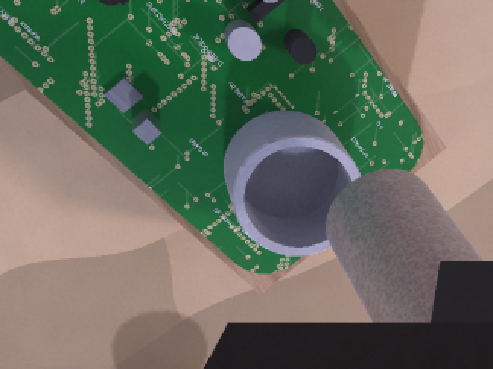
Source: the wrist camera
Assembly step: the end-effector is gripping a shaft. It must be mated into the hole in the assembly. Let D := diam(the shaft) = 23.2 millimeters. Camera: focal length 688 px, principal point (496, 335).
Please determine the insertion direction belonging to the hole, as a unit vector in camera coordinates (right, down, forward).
[-0.40, -0.55, 0.73]
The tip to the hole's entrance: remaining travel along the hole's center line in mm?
18.8 mm
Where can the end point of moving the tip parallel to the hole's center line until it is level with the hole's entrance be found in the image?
(357, 182)
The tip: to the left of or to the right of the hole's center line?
Right
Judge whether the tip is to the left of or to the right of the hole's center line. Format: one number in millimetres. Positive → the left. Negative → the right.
-12.6
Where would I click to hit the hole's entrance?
(301, 199)
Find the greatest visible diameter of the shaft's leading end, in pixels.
113
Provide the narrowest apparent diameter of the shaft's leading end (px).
87
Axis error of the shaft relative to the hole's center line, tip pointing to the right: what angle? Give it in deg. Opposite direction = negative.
-1
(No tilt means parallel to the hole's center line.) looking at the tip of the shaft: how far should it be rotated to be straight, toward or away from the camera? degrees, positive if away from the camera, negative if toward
+12°
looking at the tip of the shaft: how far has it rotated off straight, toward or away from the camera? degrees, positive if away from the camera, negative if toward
-12°
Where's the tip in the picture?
(380, 218)
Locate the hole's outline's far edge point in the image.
(326, 240)
